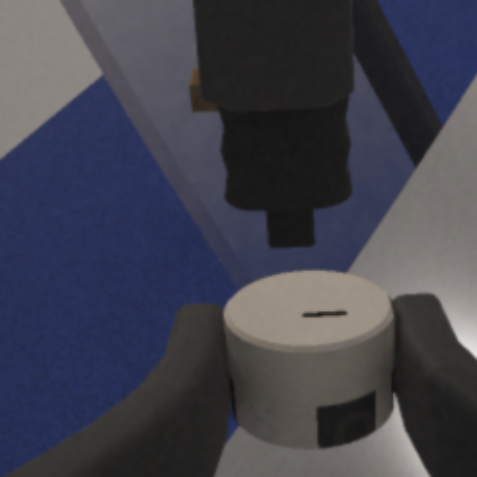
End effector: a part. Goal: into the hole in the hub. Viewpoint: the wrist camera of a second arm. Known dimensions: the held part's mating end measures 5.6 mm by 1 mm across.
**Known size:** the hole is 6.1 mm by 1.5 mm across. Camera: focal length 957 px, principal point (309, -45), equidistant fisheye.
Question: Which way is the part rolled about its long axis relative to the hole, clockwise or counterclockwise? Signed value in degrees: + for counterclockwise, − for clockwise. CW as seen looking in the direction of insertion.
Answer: -1
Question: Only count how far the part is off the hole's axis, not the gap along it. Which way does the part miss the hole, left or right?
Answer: left
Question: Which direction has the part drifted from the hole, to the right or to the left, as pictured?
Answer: It has drifted to the left.
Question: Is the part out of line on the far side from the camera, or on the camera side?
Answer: On the camera side, 8.6 mm.
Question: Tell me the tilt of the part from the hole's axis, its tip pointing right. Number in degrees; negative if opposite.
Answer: 0
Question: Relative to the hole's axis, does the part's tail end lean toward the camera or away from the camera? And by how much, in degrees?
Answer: toward, 7°
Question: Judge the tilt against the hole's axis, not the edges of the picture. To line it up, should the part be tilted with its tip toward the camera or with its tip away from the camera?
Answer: Tilt it 7° with its tip toward the camera.
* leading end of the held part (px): (291, 245)
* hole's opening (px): (324, 314)
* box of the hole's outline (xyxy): [301, 310, 347, 317]
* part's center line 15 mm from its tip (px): (285, 134)
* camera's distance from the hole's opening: 13.1 cm
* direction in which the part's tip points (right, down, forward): [0.04, 0.97, 0.25]
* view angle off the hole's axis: 61°
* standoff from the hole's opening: 14.4 mm
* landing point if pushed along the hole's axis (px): (296, 347)
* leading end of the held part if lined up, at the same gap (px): (321, 217)
